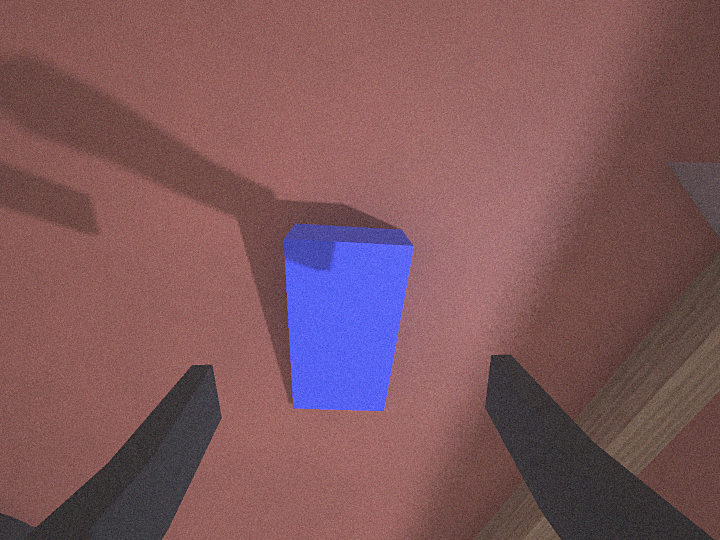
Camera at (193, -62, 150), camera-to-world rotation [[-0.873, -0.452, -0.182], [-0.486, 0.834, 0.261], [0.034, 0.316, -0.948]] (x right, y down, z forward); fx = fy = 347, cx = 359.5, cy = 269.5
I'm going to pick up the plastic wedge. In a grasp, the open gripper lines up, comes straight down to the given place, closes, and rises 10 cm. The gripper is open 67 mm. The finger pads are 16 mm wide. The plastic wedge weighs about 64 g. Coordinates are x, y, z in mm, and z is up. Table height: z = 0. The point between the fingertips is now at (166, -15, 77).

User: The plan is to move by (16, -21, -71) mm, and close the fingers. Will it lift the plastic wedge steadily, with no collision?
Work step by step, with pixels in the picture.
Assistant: Open fingertips: (260, 227) and (421, 223)
Their height above the table: 6 mm
Way in: clear.
The fingers overlap it by 22 mm from their tips.
Width at the pads: 46 mm
Once gripped, the pads press on it head-on.
Weight: about 64 g
Center of mass: (344, 308), 33 mm horizontally from the middle of where it's gripped
The pads can hold that.
Answer: Yes.

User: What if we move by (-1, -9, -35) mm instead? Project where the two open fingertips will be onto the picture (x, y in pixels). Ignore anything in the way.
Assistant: (268, 303) and (466, 297)

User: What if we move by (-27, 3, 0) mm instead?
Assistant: (313, 439) and (565, 429)

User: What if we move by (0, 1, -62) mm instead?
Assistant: (269, 296) and (430, 291)

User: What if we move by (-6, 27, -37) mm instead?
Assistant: (241, 386) and (420, 379)
